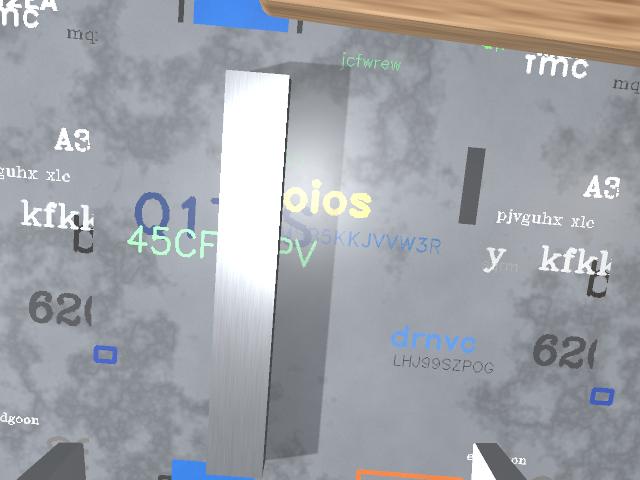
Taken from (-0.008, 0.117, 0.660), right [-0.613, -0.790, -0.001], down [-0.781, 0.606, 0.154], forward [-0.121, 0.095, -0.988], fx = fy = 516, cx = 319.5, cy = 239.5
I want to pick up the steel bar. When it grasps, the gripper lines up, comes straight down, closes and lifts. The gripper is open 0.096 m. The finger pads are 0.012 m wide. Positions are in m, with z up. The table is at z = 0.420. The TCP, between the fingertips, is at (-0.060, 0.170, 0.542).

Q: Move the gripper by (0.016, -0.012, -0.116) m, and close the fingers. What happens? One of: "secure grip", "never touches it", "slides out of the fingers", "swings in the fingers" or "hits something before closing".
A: secure grip
